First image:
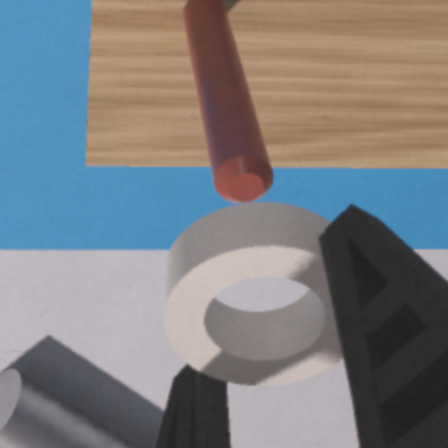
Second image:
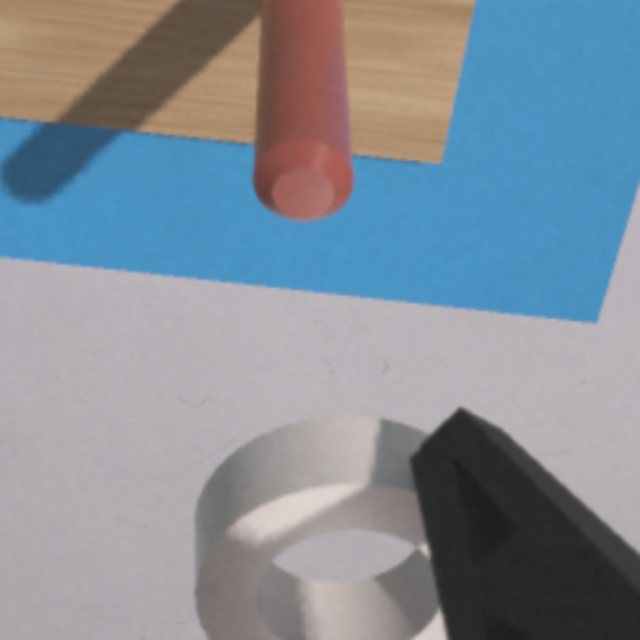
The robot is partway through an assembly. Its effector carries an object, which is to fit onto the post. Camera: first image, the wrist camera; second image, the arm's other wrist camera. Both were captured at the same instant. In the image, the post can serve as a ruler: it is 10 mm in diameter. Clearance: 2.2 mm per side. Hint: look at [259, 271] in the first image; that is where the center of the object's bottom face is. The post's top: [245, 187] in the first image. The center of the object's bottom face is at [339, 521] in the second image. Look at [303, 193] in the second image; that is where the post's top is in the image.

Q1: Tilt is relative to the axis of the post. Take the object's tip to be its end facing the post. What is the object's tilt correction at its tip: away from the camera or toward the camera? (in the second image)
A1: The tip needs 2° toward the camera.
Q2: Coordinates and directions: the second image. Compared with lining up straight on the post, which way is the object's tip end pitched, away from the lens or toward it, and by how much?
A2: Away from the lens, 2°
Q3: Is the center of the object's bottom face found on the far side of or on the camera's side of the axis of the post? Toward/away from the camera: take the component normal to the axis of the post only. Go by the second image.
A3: far side
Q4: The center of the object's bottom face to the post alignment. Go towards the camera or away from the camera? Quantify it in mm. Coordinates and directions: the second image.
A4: towards, 11.8 mm
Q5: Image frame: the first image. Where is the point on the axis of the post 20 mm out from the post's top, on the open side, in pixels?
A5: [268, 283]
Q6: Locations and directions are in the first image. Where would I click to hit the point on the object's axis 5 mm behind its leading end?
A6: [263, 304]
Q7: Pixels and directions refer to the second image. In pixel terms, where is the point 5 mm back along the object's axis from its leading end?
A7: [346, 572]
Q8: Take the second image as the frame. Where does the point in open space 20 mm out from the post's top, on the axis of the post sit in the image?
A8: [303, 338]
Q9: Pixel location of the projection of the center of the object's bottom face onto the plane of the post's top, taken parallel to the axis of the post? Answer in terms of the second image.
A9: [331, 287]
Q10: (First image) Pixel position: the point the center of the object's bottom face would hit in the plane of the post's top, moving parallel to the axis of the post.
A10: [226, 130]
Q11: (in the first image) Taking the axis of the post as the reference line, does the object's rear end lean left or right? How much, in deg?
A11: left, 5°
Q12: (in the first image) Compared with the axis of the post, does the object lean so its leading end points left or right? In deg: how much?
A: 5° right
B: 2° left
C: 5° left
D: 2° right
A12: A
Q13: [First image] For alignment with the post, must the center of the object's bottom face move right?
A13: yes
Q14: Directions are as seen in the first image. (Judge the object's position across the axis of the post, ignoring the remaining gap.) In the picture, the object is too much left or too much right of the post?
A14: Too much left
